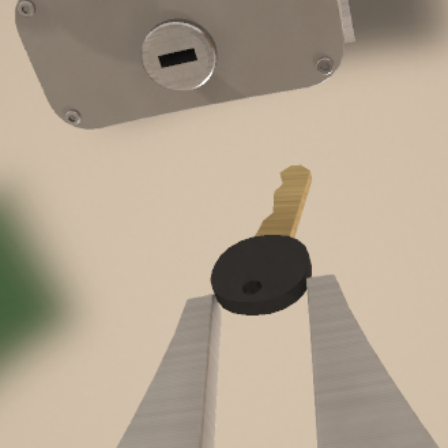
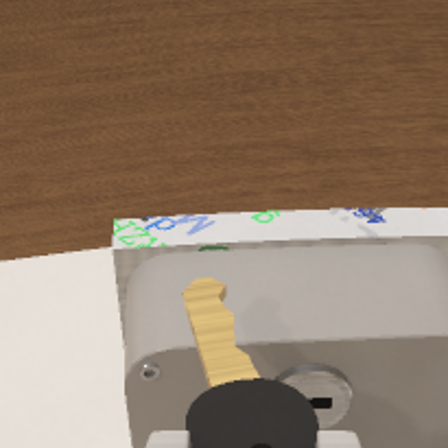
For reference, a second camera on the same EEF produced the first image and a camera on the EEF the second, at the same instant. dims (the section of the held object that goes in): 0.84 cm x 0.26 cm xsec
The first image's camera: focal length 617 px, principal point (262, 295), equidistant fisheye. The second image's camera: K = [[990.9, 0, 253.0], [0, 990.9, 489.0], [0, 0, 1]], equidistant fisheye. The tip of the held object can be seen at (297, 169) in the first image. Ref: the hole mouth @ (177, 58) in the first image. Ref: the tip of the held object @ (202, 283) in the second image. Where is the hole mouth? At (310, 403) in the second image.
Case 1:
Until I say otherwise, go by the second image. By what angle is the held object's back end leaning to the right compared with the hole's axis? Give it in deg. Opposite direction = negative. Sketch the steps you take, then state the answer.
Tip at (202, 283)
30 mm back along its center line: (240, 397)
If it were straight, that would be at (210, 400)
The difference has a component of 29.7 px to the right
At about 6.3 px/mm, that's 29.7 / 6.3 = 4.7 mm
Its back end leans asin(4.7 / 30) = 9° that way, so its tip points to the left
Answer: 9

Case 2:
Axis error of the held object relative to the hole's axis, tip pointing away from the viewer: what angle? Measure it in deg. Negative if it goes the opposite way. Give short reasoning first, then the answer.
Tip at (202, 283)
30 mm back along its center line: (240, 397)
If it were straight, that would be at (210, 400)
The difference has a component of 2.6 px away from the viewer
At about 4.49 px/mm, that's 2.6 / 4.49 = 0.6 mm
Its back end leans asin(0.6 / 30) = 1° that way, so its tip points toward the viewer
Answer: -1

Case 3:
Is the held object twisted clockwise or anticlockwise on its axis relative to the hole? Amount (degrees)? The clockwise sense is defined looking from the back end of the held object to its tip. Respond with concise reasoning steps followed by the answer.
Across its tip, its midline runs from (196, 284) to (209, 282)
Matched to the hole, that would run from (196, 284) to (209, 282)
So it's rolled about 0°
Answer: 0 degrees

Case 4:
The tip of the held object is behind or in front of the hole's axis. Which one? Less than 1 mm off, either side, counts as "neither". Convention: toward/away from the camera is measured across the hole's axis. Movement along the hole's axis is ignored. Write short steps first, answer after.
The second image: tip at (202, 283), hole at (310, 403)
The first image: tip at (297, 169), hole at (177, 58)
Let g be the gap along the axis, d the offset away from the second image's camera, and s the offset to the right in the second image
s ≈ -17.7 mm
In the second image it looks -24.6 mm out along the axis: 0.71 g + 0.7 d + 0.04 s = -24.6
In the first image it looks 11.1 mm out along the axis: 0.43 g - 0.61 d + 0.67 s = 11.1
Solving: g = 2.0 mm, d = -36.2 mm
Answer: in front

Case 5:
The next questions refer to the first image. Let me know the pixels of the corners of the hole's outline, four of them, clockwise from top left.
(157, 56), (193, 47), (197, 60), (161, 68)

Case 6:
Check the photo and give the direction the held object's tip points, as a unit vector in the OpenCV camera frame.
[0.23, -0.70, 0.67]

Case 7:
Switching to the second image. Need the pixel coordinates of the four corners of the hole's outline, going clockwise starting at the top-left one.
(289, 399), (332, 397), (331, 408), (288, 410)

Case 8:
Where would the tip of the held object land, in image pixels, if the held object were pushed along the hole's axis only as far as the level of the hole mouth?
(202, 276)

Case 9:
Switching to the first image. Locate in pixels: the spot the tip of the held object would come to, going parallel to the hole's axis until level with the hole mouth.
(297, 165)

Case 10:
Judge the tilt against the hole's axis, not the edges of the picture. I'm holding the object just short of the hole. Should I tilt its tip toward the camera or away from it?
Away from the camera.
